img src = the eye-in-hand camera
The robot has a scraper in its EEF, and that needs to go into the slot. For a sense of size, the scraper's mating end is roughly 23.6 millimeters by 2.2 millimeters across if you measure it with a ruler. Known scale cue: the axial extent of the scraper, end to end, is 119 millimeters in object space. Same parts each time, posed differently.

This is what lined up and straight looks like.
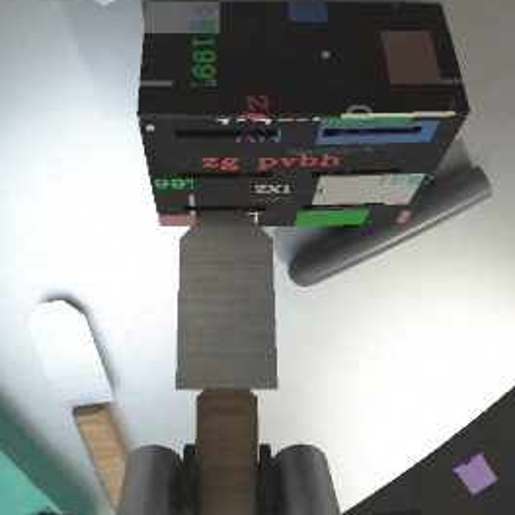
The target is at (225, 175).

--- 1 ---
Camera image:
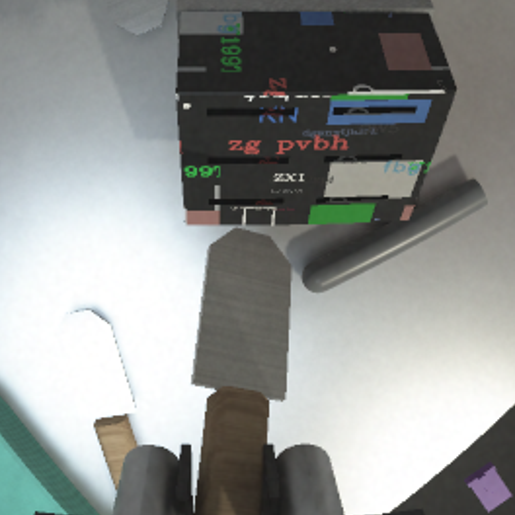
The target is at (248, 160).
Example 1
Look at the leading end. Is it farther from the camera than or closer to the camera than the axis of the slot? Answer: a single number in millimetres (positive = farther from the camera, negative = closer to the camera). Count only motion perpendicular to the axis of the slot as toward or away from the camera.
-3

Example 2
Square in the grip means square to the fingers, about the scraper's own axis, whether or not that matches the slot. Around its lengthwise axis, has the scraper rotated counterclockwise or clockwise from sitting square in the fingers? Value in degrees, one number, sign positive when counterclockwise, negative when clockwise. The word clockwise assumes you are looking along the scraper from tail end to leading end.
-19.9

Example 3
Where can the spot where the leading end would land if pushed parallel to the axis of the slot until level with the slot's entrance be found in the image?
(249, 154)

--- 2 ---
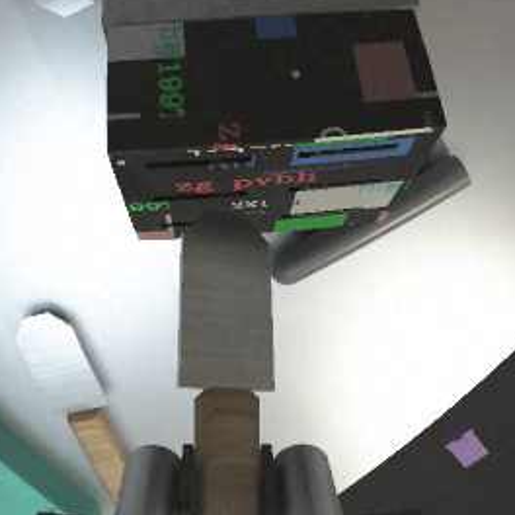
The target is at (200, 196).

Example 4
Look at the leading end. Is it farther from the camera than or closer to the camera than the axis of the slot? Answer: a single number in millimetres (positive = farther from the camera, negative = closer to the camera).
-1

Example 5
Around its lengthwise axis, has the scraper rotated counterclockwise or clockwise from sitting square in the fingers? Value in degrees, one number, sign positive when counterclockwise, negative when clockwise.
-20.4

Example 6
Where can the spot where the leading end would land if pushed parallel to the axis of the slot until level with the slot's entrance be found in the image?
(224, 193)

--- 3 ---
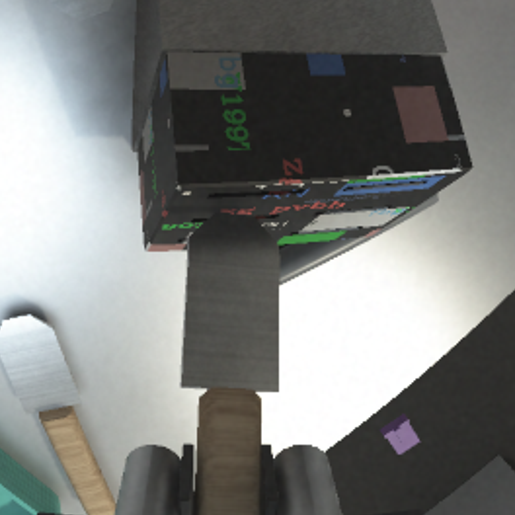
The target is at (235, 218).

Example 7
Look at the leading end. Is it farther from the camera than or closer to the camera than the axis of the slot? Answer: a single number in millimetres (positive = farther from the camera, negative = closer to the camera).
-8

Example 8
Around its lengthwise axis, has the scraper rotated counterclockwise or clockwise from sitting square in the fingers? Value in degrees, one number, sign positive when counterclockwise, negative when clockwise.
-12.5

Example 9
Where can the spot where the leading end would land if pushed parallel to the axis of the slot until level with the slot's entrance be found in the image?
(234, 210)

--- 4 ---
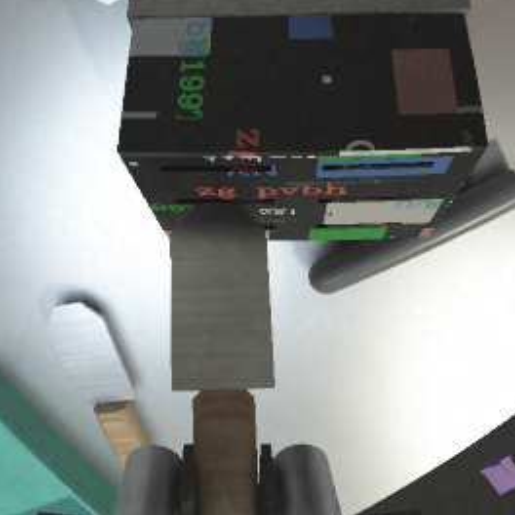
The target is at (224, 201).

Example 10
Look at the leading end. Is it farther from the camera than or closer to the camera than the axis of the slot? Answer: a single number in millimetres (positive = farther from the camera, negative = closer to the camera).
0

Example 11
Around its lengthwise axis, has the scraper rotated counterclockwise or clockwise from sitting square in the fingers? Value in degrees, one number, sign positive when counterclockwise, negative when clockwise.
0.1

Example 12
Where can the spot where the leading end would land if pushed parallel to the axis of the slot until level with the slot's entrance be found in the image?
(217, 201)

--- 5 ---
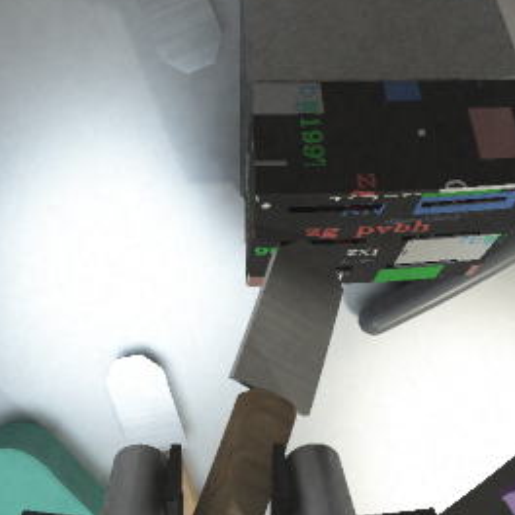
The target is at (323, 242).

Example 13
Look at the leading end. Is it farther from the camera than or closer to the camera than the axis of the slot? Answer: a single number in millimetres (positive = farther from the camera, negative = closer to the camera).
-5

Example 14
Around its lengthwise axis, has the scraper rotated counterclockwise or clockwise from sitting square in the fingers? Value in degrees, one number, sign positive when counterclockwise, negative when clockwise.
-33.2

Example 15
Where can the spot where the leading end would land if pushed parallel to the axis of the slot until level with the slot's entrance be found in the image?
(315, 236)

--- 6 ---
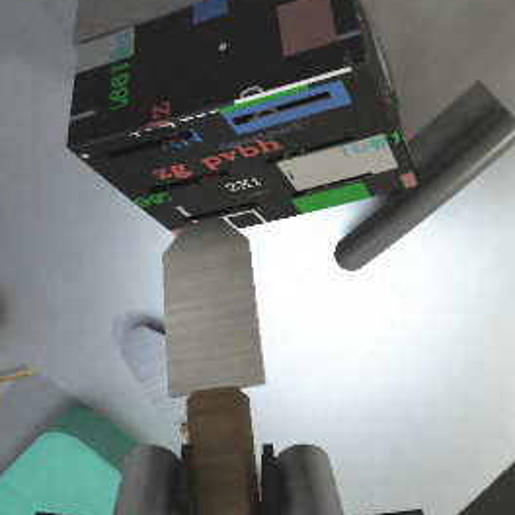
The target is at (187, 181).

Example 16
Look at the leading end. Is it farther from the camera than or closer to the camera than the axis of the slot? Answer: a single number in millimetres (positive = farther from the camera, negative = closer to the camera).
-2

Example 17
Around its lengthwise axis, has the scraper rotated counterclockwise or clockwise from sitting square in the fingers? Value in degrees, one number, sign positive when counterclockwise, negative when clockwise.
18.0

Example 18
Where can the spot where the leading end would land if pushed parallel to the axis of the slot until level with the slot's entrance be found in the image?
(202, 177)

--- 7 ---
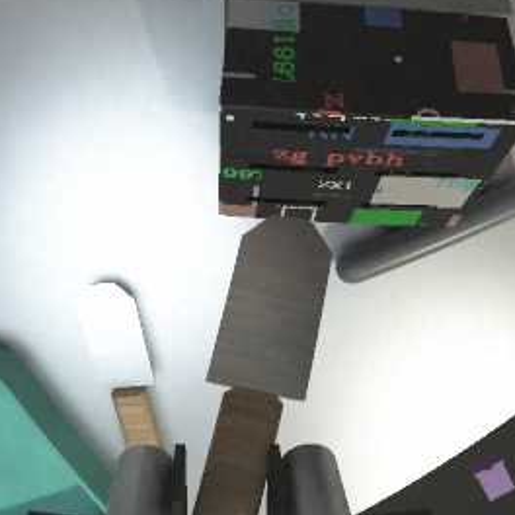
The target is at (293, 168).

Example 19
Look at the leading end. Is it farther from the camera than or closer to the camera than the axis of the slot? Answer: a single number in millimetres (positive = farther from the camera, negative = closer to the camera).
-5

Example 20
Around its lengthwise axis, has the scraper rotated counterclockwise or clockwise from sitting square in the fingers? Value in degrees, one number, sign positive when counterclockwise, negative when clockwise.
0.0

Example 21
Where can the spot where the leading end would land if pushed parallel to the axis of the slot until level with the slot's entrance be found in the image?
(294, 160)
